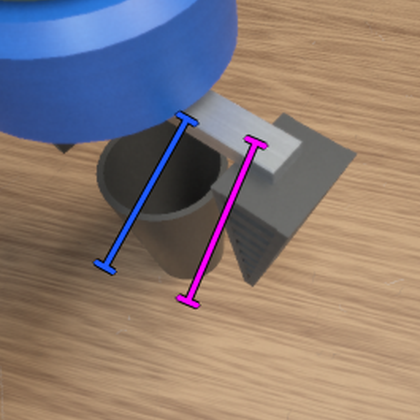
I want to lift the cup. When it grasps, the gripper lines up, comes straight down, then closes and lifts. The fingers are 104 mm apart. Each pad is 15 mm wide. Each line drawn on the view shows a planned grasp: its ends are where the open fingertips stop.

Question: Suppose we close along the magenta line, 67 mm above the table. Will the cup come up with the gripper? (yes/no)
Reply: no
